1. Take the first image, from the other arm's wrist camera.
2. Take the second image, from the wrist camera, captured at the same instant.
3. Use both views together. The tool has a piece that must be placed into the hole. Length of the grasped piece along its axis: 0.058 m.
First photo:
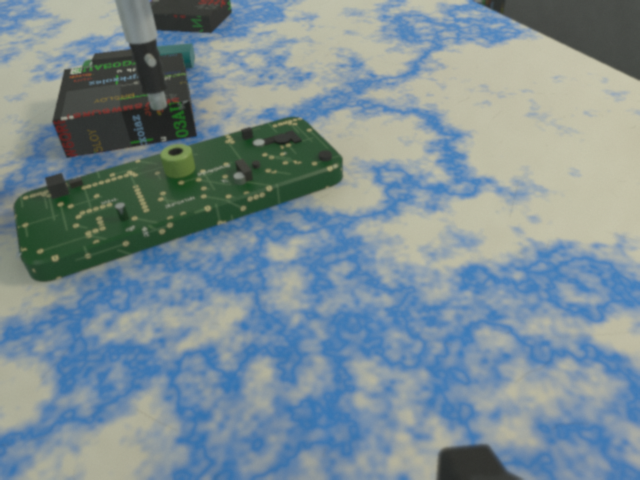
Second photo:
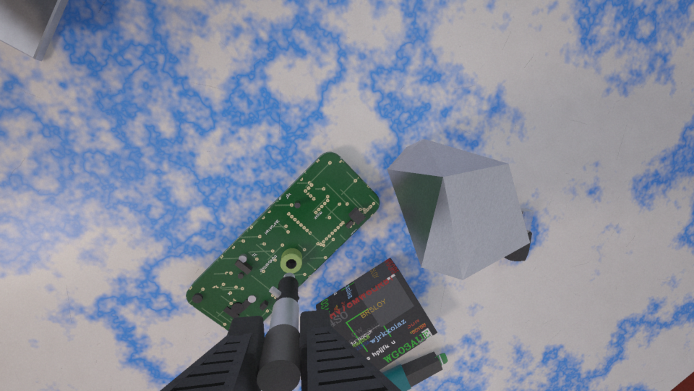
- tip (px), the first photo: [159, 106]
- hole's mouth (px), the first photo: [175, 151]
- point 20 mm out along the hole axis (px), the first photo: [164, 105]
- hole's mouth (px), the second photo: [291, 264]
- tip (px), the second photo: [289, 277]
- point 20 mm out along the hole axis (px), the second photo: [289, 282]
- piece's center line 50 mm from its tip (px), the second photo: [281, 357]
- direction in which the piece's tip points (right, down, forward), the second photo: [-0.15, -0.21, 0.97]
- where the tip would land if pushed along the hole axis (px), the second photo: [291, 258]
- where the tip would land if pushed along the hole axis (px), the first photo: [171, 155]
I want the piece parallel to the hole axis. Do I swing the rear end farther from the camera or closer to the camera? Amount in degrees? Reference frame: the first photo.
0°
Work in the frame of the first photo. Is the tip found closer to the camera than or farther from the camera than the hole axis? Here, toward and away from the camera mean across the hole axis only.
closer
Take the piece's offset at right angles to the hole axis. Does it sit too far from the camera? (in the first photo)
No.
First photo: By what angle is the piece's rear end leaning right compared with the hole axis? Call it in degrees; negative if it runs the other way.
0
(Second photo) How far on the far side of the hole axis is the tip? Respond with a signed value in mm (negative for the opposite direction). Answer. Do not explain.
-3.0
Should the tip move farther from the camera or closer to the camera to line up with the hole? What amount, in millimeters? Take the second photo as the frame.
farther, 3.0 mm
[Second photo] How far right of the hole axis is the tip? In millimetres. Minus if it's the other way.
-0.3
